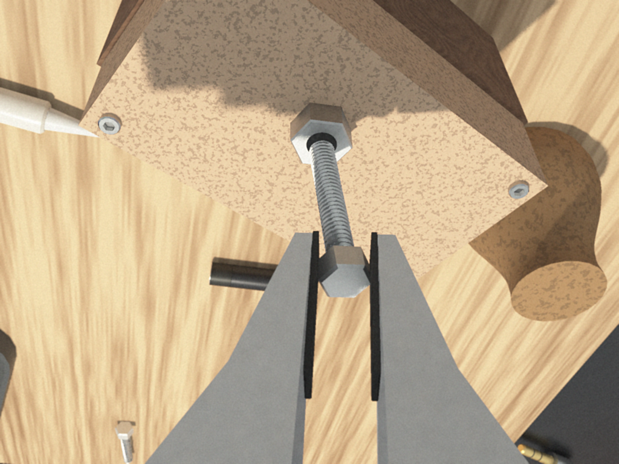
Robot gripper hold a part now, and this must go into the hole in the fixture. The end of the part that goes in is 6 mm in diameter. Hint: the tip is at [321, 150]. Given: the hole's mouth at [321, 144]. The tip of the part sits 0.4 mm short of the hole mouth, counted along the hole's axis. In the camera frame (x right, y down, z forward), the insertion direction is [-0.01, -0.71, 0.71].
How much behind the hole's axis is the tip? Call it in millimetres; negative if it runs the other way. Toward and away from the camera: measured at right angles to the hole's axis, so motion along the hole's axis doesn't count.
1.2
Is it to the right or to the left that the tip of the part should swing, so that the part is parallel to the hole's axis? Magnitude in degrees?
5 deg right
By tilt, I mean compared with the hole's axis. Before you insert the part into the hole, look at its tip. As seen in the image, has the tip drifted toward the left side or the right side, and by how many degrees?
The left side, 5 degrees
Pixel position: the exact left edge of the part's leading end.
[309, 151]
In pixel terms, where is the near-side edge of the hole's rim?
[321, 132]
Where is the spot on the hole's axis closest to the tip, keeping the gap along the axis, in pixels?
[321, 146]
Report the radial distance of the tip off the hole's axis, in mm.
1.2
